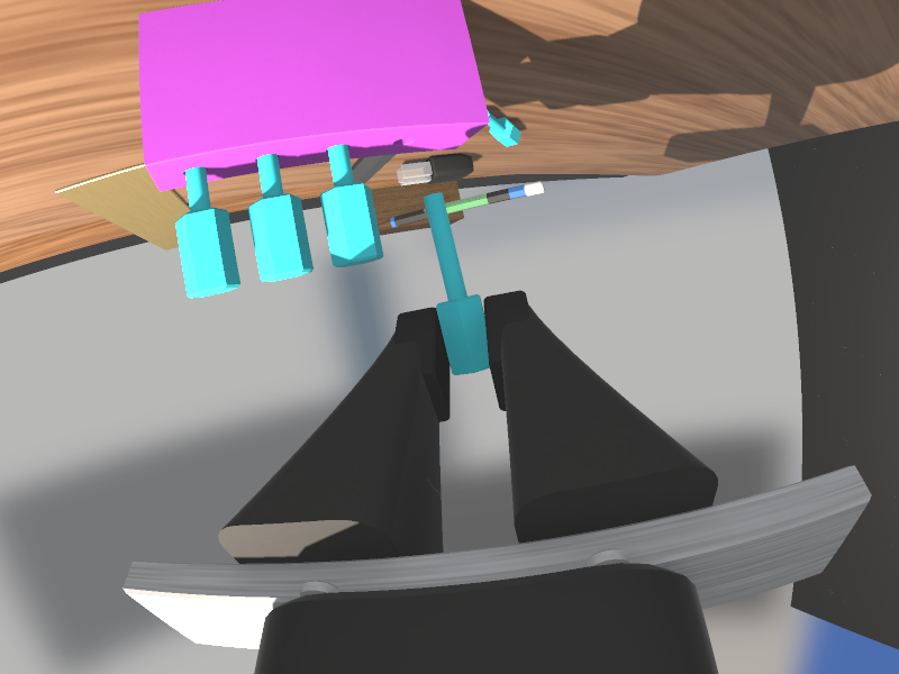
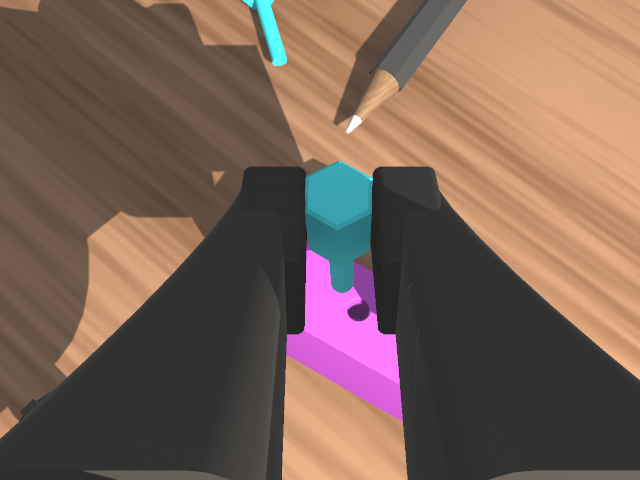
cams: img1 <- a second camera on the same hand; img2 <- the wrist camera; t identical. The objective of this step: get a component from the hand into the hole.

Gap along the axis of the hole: 13.0 mm
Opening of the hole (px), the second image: (358, 309)
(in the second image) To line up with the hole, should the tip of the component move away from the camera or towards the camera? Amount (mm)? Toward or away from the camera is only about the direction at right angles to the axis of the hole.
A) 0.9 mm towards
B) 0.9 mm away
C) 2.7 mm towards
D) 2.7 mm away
A
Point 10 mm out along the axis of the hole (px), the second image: (360, 294)
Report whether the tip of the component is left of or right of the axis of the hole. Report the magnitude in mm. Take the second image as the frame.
Left, 3.7 mm
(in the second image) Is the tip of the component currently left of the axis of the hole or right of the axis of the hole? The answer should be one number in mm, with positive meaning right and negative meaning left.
-3.7
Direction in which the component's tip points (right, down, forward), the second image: [0.04, 0.37, 0.93]
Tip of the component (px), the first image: (432, 195)
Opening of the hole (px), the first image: (404, 141)
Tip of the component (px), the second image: (342, 282)
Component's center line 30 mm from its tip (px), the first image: (465, 330)
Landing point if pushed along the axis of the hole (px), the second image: (340, 302)
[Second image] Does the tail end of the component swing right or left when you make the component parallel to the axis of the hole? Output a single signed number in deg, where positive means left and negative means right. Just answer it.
-2
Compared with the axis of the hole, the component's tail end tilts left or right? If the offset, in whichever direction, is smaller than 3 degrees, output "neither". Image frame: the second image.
neither
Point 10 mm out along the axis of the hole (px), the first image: (412, 185)
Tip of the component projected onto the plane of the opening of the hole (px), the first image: (421, 139)
